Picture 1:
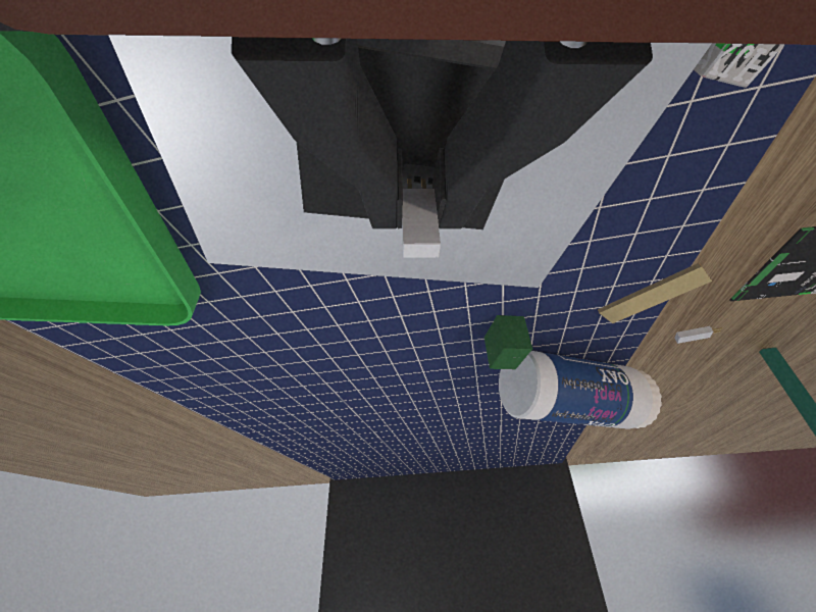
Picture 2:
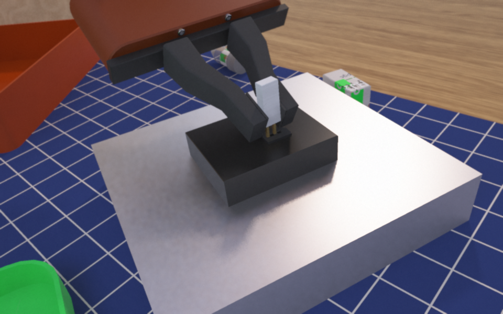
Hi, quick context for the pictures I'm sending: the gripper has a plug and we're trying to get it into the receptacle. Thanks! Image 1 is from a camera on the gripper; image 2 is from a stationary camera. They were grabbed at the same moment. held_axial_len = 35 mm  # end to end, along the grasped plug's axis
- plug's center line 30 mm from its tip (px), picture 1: (420, 238)
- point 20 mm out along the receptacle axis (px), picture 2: (273, 104)
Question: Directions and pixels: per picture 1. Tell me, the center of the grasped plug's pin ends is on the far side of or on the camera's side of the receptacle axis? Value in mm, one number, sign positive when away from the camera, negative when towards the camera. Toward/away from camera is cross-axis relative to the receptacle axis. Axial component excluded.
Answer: -0.5
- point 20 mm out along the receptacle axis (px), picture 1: (427, 217)
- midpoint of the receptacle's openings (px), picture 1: (424, 180)
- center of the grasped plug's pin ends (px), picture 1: (416, 180)
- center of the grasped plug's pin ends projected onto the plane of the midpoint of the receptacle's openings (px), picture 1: (416, 180)
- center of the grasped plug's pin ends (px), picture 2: (271, 134)
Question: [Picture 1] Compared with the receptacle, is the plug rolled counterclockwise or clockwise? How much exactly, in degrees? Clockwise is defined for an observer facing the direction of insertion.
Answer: counterclockwise, 7.4°
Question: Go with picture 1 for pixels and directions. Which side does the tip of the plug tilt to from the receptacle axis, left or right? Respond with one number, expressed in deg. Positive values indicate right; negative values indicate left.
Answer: 0.0
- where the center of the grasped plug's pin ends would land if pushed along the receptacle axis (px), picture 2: (271, 135)
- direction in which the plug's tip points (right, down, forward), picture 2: [0.10, 0.80, 0.59]
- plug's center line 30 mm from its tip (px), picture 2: (267, 89)
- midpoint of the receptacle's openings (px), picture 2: (275, 133)
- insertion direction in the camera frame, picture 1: [-0.03, -0.81, 0.58]
